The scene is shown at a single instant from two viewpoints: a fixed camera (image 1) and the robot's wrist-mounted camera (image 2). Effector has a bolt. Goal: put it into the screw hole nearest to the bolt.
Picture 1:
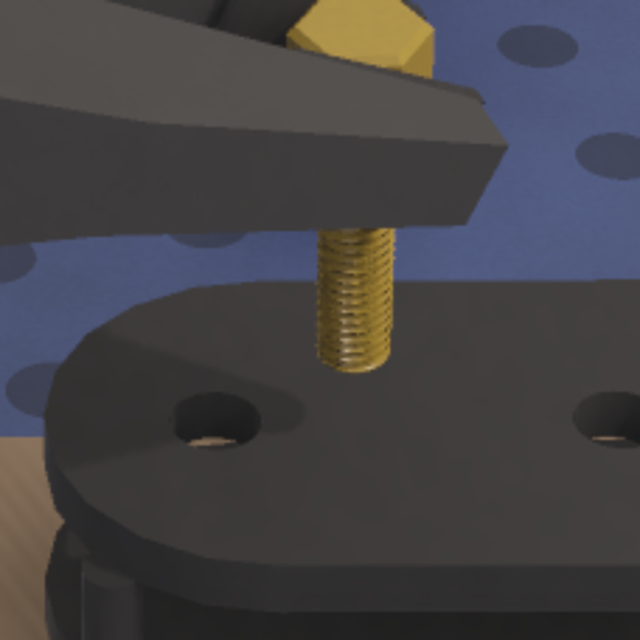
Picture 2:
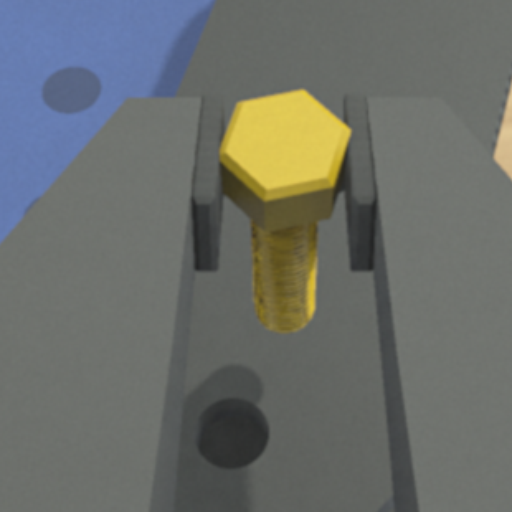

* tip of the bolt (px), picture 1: (353, 351)
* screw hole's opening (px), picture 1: (215, 420)
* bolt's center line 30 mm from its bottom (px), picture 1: (360, 28)
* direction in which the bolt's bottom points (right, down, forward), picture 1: [0.05, 0.74, 0.67]
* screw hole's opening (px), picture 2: (231, 432)
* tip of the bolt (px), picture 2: (284, 307)
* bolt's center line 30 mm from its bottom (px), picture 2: (284, 142)
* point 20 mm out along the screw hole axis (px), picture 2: (218, 343)
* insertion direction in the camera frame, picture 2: [0.02, 0.55, 0.83]
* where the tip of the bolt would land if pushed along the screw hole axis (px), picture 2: (286, 347)
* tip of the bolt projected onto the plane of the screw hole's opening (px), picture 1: (347, 439)

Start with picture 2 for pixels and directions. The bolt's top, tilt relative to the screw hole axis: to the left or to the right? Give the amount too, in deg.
right, 1°

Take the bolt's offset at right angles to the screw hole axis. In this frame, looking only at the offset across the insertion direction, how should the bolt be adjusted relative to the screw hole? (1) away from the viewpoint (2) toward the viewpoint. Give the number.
2

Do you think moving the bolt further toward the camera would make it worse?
No

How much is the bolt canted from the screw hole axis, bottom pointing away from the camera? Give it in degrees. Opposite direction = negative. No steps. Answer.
3

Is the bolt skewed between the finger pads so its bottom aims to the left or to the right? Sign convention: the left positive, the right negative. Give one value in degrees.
0

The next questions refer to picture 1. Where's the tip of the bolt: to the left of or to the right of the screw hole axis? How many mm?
right, 10.8 mm

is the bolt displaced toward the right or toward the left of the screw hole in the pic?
toward the right
